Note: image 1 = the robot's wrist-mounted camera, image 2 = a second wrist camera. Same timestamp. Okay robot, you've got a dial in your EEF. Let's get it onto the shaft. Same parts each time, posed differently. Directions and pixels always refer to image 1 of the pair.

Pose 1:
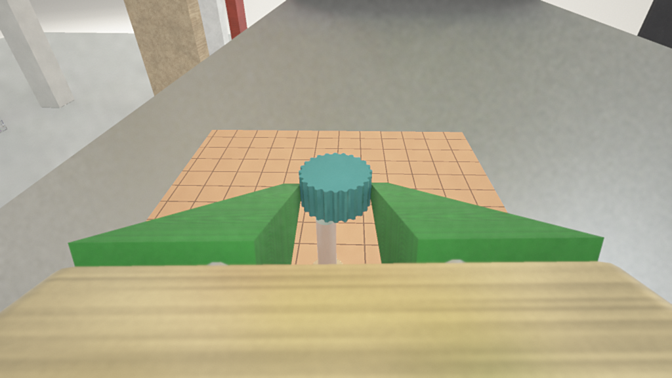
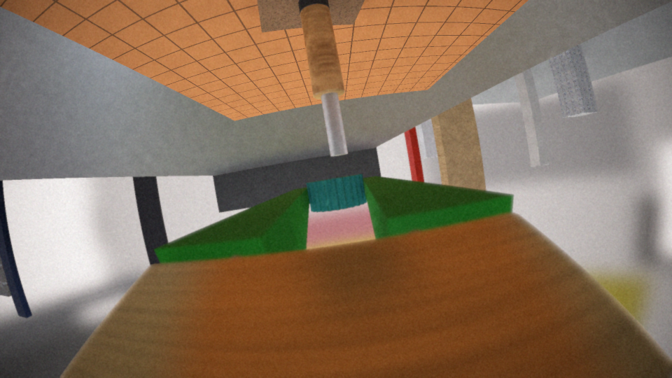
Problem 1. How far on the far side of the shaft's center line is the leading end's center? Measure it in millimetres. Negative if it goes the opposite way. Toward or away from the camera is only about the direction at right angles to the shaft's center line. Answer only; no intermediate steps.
-1.9

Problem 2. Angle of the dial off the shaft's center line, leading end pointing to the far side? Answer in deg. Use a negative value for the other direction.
0

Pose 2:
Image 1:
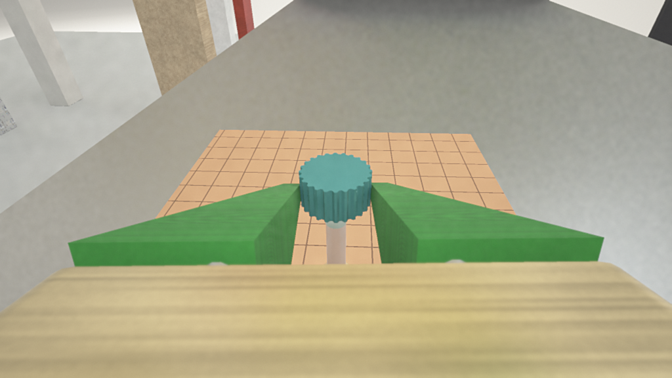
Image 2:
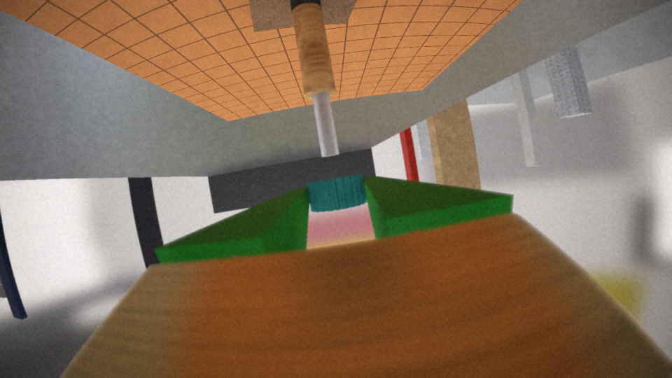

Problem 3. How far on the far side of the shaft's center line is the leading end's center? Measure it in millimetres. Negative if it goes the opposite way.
0.0

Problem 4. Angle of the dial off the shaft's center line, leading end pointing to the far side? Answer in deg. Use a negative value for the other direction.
0

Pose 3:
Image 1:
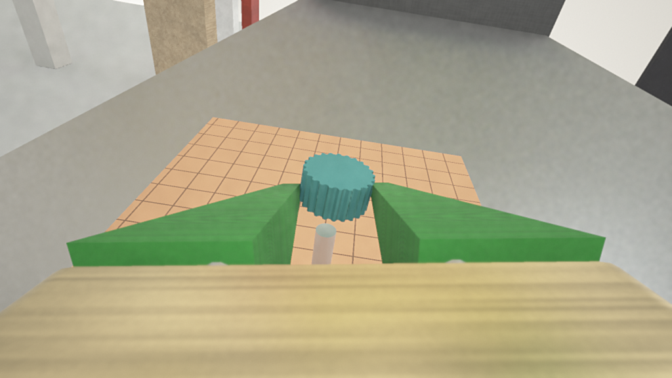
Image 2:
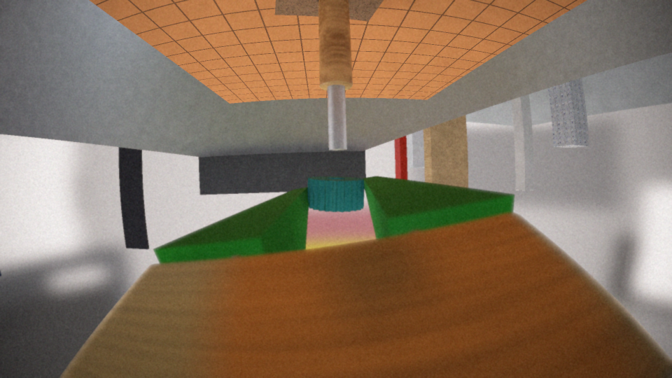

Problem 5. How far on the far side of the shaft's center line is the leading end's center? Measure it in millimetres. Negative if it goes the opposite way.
+2.6

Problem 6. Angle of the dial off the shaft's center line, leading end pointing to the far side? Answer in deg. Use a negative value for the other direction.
-3

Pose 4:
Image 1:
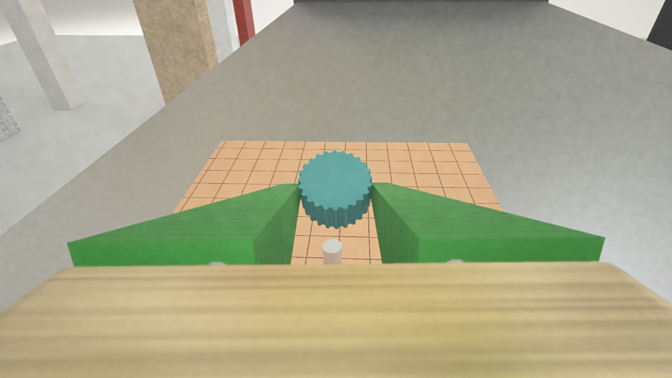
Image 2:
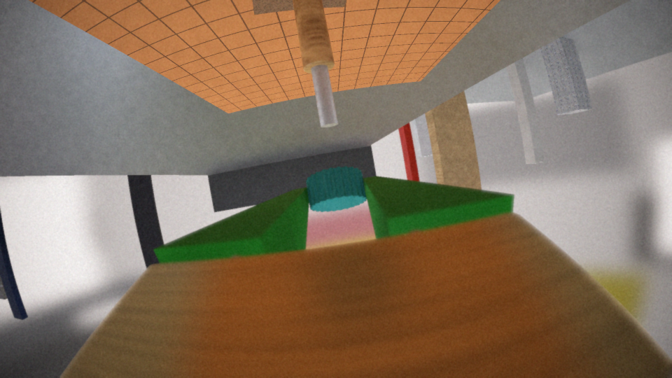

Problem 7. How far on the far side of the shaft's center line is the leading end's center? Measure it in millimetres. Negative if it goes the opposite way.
+0.7

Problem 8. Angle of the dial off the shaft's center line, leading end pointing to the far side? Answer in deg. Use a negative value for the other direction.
+19
